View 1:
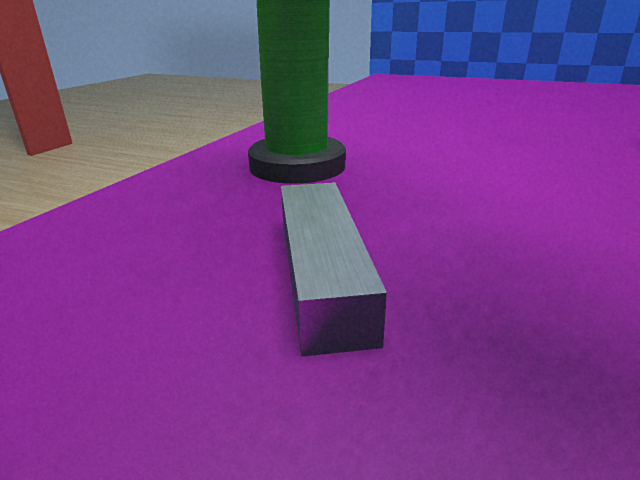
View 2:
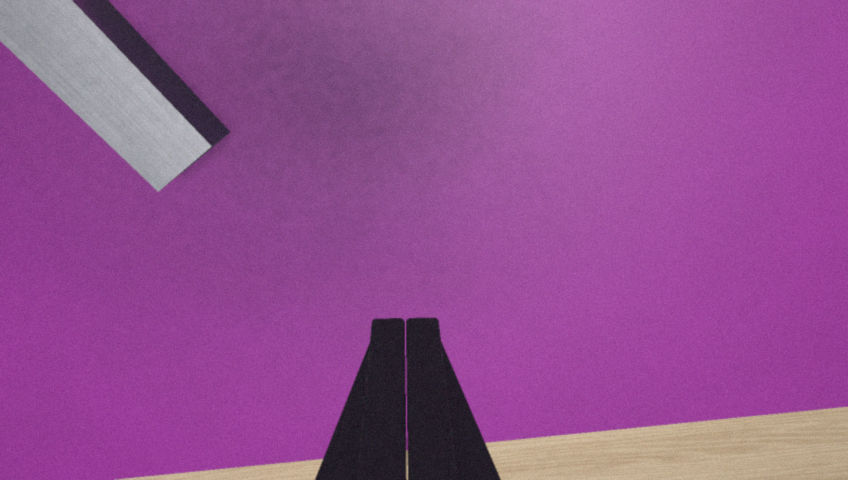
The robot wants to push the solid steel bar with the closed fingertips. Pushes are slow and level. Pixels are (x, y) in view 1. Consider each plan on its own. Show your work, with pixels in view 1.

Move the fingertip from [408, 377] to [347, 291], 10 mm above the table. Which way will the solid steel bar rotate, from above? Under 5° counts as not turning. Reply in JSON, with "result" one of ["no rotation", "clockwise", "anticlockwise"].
Center of mass: [321, 251]
Looking along the push, its line passes 1 mm right of the center of mass.
That leaves almost no lever to turn it.
Answer: {"result": "no rotation"}

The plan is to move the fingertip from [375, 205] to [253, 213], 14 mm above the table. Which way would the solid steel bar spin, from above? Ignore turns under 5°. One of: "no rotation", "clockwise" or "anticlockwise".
Center of mass: [321, 251]
Looking along the push, its line passes 57 mm right of the center of mass.
Pushing on the right turns it counterclockwise.
Answer: anticlockwise

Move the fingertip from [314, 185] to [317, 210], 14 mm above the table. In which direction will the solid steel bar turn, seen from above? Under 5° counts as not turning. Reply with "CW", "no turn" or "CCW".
Center of mass: [321, 251]
Looking along the push, its line passes 1 mm left of the center of mass.
That leaves almost no lever to turn it.
Answer: no turn

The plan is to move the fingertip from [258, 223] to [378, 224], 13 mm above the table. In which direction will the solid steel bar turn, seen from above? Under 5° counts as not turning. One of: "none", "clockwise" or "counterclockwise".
Center of mass: [321, 251]
Looking along the push, its line passes 38 mm left of the center of mass.
Pushing on the left turns it clockwise.
Answer: clockwise

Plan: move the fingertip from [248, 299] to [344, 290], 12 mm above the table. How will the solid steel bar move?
Center of mass: [321, 251]
Looking along the push, its line passes 35 mm right of the center of mass.
Pushing on the right turns it counterclockwise.
Answer: It slides, and turns counterclockwise by about 25° (seen from above).

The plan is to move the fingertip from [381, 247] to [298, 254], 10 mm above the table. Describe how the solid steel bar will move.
Center of mass: [321, 251]
Looking along the push, its line passes 7 mm right of the center of mass.
Pushing on the right turns it counterclockwise.
Answer: It slides, and turns counterclockwise by about 30° (seen from above).
